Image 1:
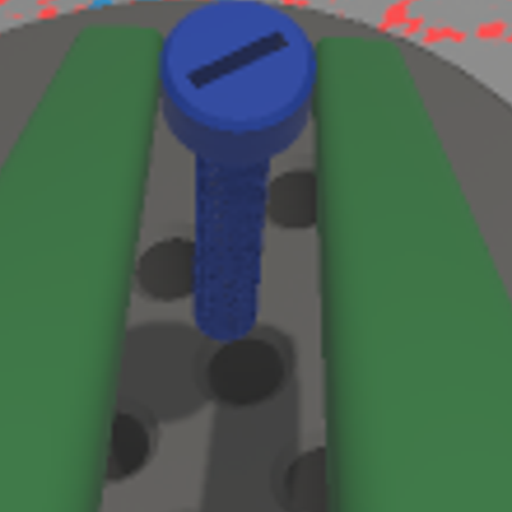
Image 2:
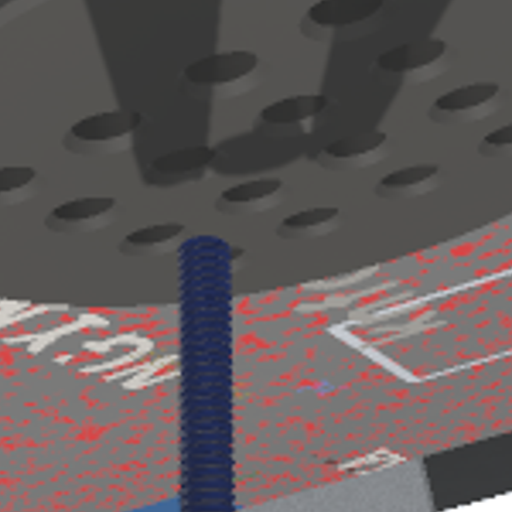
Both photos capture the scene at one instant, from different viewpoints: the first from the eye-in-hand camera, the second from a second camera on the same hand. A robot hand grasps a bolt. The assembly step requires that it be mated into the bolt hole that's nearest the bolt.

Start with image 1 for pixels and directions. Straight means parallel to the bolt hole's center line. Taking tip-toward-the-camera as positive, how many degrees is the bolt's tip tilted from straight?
-11 degrees
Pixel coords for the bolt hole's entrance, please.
[243, 364]
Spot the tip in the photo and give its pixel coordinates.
[224, 314]
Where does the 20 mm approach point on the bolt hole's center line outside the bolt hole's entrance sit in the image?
[209, 245]
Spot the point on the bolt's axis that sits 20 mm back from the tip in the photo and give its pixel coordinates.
[230, 214]
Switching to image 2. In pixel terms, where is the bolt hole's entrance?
[186, 167]
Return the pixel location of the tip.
[204, 247]
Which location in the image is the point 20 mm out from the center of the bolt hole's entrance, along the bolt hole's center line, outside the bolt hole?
[221, 328]
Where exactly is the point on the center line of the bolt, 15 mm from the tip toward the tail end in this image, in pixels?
[205, 368]
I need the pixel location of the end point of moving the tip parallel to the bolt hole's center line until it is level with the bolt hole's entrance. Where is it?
[186, 163]
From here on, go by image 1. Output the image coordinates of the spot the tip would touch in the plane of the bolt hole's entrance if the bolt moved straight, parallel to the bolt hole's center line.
[242, 374]
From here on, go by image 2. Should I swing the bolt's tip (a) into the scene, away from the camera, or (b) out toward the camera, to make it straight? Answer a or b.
b
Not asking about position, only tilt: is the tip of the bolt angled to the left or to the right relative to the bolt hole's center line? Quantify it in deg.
10° right
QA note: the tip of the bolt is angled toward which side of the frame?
Right
